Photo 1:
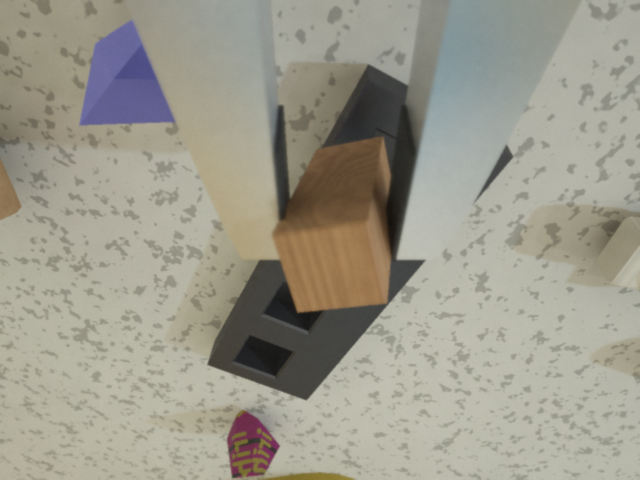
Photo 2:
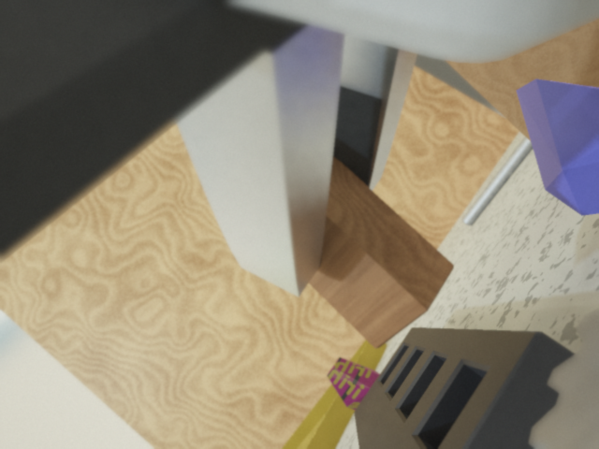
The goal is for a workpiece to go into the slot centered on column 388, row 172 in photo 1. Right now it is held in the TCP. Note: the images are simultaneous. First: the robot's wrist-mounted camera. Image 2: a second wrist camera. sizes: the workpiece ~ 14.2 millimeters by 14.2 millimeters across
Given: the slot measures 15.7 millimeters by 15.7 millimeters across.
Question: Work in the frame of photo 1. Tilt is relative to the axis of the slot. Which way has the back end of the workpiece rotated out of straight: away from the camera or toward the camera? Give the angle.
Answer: Toward the camera, 8°

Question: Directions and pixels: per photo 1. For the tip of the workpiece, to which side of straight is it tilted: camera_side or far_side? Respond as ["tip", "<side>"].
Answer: ["tip", "far_side"]

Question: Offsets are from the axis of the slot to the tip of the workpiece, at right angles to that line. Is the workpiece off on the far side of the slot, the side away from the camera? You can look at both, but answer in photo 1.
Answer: No

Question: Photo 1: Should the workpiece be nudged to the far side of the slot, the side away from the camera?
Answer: Yes

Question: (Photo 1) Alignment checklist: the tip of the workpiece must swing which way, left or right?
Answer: left

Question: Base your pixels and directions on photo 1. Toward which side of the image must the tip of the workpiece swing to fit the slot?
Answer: Left

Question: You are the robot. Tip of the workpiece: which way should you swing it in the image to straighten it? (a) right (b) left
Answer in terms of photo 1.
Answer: b

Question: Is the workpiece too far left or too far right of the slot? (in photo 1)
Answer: left

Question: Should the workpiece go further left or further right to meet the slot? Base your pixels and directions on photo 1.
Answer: right

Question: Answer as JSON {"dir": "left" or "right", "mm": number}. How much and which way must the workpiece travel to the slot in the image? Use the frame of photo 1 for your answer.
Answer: {"dir": "right", "mm": 7.3}

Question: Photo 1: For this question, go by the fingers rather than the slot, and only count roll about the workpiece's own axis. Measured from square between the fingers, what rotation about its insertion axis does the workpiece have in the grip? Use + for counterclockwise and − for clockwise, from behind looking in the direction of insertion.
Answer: 14°
